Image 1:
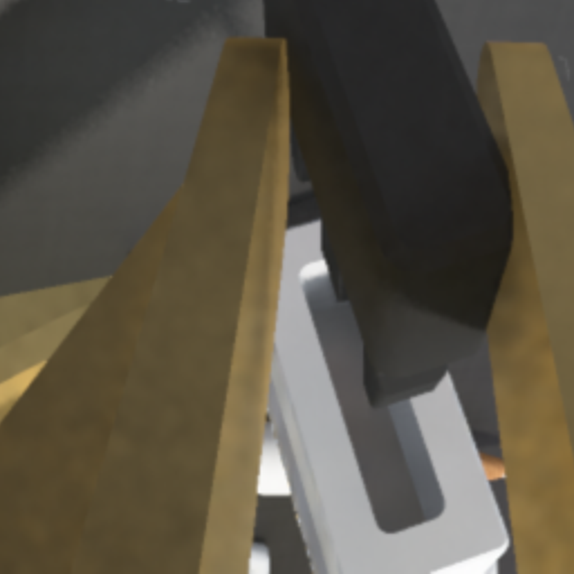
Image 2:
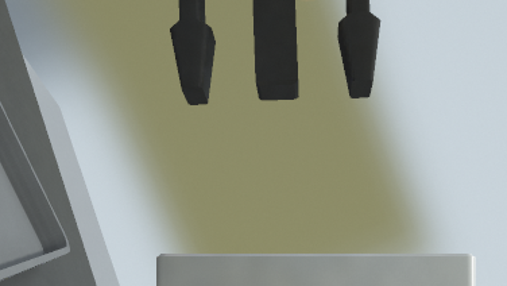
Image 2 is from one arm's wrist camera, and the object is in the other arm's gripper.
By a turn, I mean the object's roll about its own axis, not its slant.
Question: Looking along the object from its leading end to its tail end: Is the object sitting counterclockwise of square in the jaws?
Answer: No

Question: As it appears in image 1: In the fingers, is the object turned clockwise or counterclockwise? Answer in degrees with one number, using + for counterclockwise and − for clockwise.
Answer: 18.7

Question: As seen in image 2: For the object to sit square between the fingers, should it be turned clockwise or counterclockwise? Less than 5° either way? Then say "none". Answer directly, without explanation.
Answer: Counterclockwise

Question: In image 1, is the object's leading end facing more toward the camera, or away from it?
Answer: Away

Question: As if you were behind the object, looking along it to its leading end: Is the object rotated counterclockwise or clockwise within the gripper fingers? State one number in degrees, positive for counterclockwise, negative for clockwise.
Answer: 18.7
